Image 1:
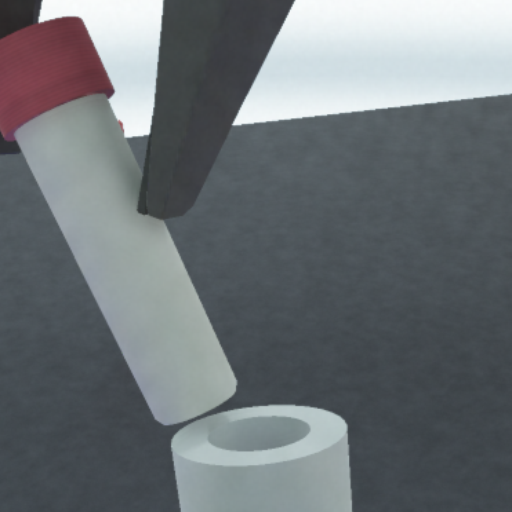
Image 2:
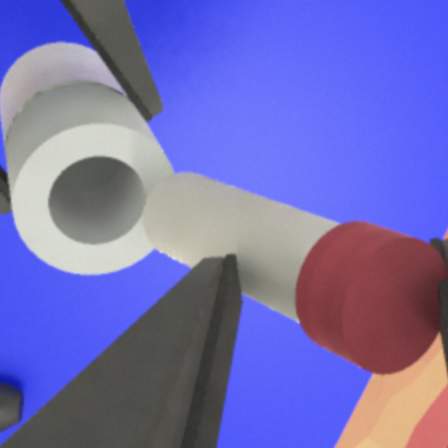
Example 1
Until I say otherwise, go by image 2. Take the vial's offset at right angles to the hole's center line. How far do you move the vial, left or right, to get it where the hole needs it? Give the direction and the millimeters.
8.8 mm left

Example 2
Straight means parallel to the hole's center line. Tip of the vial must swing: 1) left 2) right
2

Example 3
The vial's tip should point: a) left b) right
b

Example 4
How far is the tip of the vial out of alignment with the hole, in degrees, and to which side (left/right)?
18 degrees, left

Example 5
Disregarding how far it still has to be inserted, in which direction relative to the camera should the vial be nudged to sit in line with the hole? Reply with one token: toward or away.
toward

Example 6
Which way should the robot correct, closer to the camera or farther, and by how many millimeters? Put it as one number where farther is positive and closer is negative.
-5.4 mm

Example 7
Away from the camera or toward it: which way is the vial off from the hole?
away
